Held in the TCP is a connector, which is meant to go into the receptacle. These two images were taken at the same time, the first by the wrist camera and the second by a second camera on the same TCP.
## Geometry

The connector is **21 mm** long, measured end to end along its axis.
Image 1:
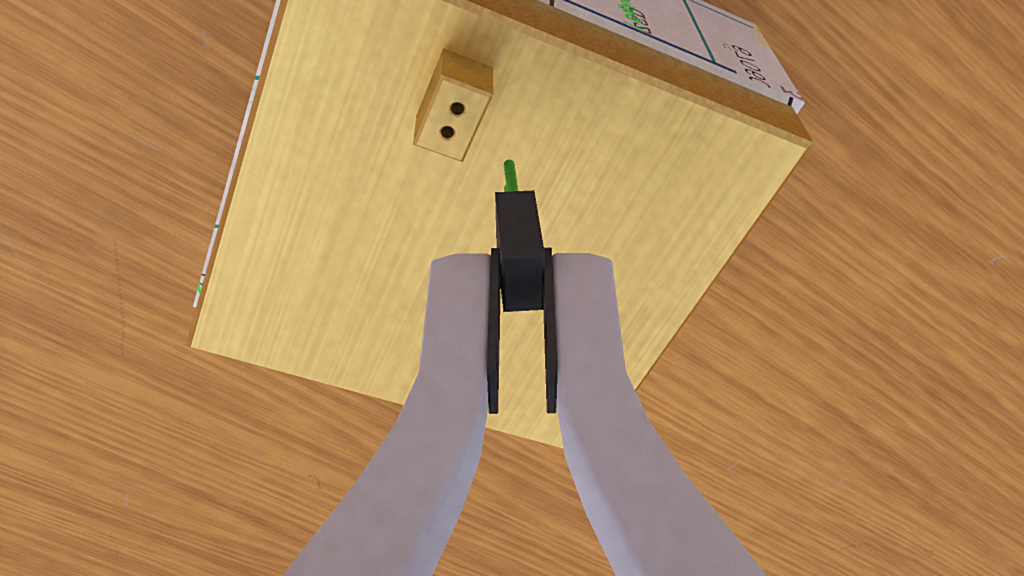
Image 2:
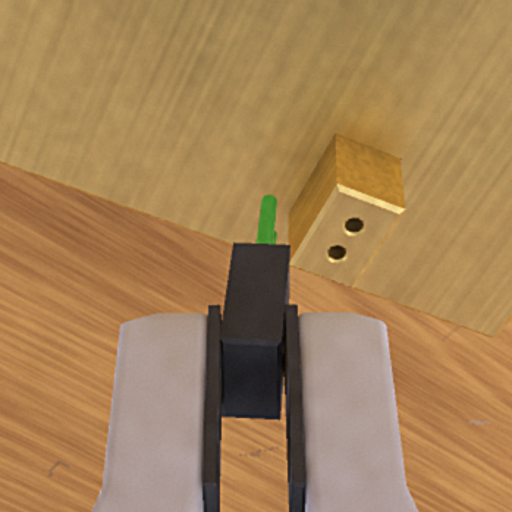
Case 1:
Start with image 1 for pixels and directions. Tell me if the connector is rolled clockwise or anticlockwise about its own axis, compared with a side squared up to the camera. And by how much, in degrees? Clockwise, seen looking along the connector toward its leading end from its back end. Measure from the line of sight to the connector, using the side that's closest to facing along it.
6° clockwise
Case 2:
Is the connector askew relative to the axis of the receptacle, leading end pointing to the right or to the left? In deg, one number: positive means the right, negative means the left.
-3
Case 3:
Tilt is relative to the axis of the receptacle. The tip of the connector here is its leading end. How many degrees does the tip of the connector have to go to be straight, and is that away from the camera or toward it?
3°, away from the camera
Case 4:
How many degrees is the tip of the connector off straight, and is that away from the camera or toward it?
3°, toward the camera
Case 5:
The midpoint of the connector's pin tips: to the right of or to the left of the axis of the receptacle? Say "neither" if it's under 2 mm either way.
Right
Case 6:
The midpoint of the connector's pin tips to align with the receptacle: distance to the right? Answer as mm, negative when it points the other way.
-7.1
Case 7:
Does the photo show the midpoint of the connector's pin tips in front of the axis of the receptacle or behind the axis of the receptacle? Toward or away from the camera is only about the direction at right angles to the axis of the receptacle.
Behind
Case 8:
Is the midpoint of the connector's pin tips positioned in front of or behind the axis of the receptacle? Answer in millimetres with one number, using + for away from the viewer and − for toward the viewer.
+5.4
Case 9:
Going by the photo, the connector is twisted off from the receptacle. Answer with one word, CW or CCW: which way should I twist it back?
CW
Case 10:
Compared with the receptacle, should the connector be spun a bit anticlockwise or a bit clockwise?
clockwise
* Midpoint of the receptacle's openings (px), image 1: (452, 121)
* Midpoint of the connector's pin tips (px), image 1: (509, 176)
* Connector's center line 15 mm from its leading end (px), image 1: (519, 251)
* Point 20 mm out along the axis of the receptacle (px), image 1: (447, 210)
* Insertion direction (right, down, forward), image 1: [-0.03, -0.62, 0.79]
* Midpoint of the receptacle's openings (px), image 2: (345, 240)
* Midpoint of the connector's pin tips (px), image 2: (269, 218)
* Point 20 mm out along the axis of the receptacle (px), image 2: (351, 399)
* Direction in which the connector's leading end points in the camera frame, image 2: [0.08, -0.66, 0.74]
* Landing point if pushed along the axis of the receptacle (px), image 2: (270, 189)
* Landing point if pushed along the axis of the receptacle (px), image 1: (508, 159)
